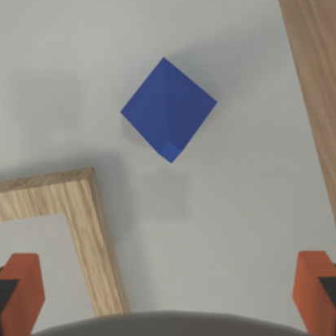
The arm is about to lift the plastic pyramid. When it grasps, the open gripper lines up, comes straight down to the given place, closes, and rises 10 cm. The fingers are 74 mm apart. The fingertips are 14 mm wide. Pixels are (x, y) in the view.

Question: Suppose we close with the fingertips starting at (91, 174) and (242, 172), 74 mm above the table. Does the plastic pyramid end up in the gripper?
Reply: No
